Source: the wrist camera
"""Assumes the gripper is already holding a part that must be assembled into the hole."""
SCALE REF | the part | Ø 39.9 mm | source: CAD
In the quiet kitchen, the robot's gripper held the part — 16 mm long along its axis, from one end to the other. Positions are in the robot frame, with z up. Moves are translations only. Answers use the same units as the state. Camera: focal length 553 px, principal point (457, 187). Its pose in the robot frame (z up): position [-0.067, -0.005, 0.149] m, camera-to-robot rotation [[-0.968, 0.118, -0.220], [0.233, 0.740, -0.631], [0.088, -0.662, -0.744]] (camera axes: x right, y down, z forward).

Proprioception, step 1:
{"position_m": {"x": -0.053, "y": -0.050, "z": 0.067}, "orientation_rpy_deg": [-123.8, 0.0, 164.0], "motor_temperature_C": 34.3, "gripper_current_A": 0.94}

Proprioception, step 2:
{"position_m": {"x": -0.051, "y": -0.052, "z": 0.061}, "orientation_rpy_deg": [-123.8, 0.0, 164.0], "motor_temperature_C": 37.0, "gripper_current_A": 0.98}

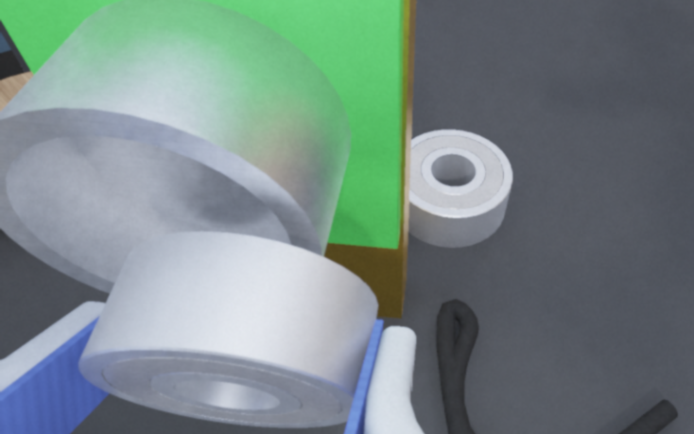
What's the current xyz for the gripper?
{"x": -0.051, "y": -0.052, "z": 0.061}
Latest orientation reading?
[-123.8, 0.0, 164.0]
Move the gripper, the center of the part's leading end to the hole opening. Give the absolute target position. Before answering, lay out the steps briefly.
Now at {"x": -0.051, "y": -0.052, "z": 0.061}
Move by {"x": 0.012, "y": -0.006, "z": 0.012}
x: -0.051 + 0.012 = -0.039
y: -0.052 - 0.006 = -0.058
z: 0.061 + 0.012 = 0.073
So: {"x": -0.039, "y": -0.058, "z": 0.073}
